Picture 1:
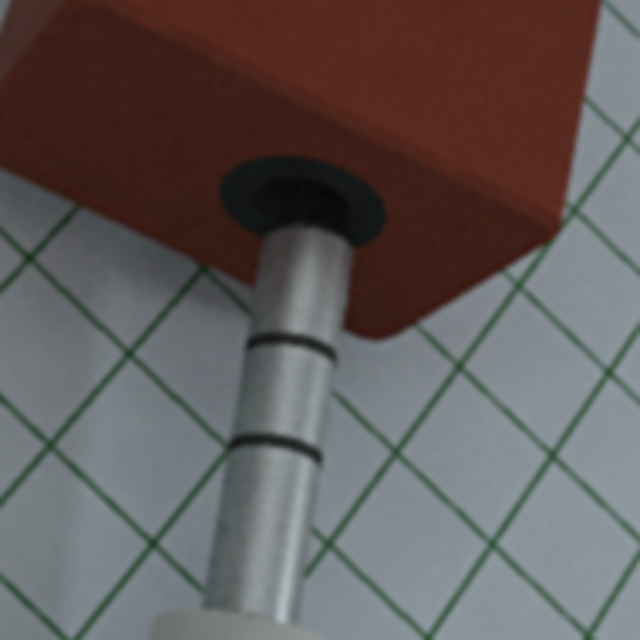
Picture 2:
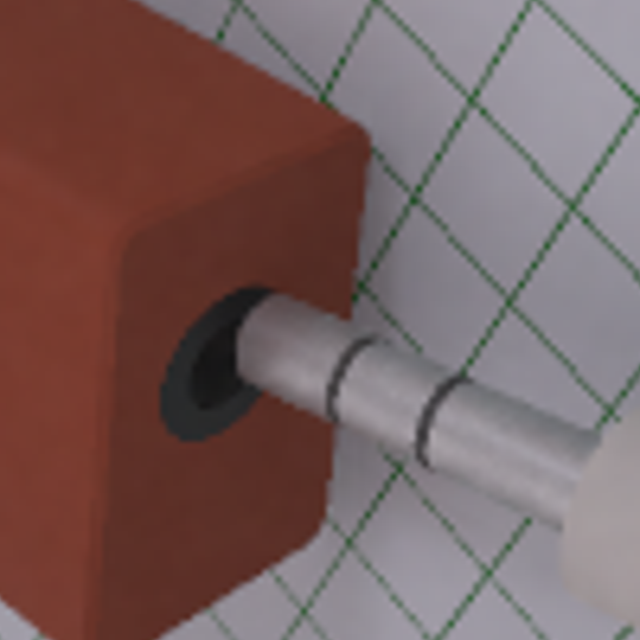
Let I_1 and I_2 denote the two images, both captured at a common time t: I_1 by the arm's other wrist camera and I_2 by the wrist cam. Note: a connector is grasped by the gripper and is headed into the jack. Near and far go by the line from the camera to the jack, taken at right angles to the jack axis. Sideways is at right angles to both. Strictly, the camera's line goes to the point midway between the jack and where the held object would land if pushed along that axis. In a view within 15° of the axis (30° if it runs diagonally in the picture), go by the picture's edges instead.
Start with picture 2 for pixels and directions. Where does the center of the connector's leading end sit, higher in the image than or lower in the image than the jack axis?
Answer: higher

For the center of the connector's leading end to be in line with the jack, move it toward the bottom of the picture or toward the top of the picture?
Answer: down

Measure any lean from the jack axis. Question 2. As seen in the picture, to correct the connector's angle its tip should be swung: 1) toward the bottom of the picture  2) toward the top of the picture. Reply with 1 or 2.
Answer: 2

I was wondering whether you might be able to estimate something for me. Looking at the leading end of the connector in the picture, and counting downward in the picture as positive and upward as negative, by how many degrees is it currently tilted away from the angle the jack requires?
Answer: +6°

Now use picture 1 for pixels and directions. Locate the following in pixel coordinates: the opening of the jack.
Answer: (302, 205)

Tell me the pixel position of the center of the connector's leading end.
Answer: (309, 237)

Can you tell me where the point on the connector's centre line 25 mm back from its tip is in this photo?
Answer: (256, 568)

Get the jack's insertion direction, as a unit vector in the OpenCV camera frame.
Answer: [0.30, -0.85, 0.42]

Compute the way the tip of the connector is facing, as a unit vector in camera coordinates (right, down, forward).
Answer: [0.22, -0.91, 0.36]

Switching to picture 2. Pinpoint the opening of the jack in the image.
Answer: (225, 363)

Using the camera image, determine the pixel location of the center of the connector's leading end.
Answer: (257, 333)

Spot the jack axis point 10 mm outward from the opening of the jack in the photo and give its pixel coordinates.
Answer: (329, 433)

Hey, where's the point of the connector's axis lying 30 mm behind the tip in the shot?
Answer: (618, 502)

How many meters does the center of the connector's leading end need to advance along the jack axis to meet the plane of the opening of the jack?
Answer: 0.0008 m

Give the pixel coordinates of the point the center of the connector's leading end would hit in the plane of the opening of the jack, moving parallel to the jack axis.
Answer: (249, 328)

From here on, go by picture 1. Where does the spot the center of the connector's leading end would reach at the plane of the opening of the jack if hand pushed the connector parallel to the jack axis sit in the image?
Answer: (311, 228)
